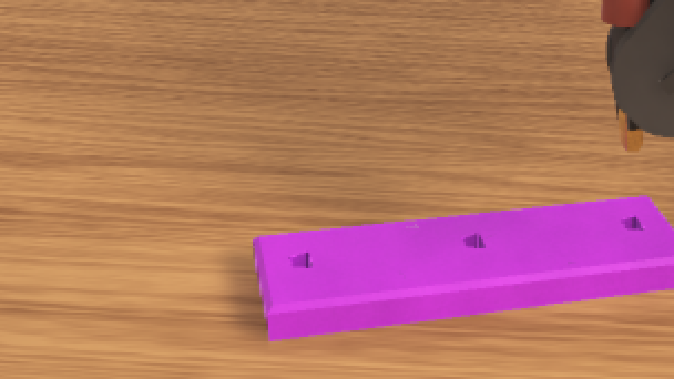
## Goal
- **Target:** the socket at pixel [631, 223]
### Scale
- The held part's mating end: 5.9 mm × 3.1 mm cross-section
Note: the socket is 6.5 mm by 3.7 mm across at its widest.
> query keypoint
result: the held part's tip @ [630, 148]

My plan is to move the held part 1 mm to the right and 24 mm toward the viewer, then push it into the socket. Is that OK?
No. That move goes the wrong way. Tilt the held part's back end 4° to the right, pivoting on its leading end. Roll it 2° clockwise, as seen from its back end. Move the held part 1 mm to the right and 24 mm away from the viewer. Then slide it straight in.
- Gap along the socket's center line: 27 mm
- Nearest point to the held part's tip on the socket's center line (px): [637, 102]
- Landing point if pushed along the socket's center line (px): [624, 276]
